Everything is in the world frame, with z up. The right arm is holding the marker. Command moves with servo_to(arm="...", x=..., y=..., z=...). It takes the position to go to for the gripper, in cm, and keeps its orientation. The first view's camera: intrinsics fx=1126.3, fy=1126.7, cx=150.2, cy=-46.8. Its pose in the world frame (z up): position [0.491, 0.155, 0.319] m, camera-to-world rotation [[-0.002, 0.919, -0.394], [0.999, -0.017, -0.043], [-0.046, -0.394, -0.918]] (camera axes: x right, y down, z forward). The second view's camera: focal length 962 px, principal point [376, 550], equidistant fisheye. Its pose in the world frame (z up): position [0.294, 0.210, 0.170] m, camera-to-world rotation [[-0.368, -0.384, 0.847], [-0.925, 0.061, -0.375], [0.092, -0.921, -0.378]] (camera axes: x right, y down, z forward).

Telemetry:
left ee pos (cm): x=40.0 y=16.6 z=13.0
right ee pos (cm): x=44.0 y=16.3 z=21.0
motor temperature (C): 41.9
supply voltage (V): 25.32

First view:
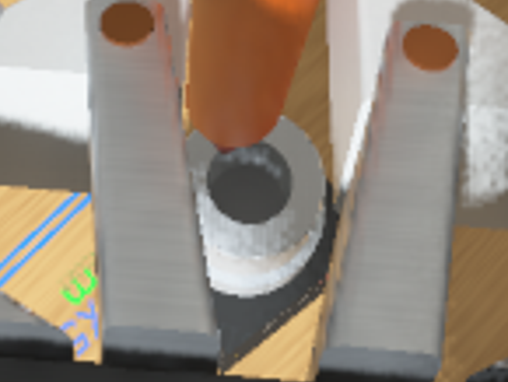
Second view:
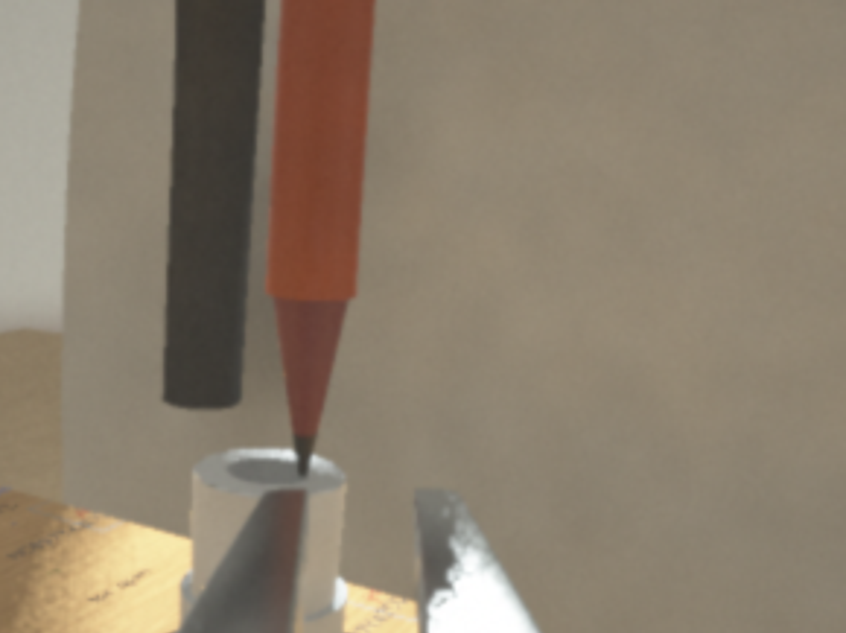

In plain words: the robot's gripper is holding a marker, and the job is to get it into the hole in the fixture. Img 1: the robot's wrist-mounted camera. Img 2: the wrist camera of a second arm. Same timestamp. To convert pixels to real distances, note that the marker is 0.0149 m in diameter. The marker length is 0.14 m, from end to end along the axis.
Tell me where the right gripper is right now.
x=44.0 y=16.3 z=21.0
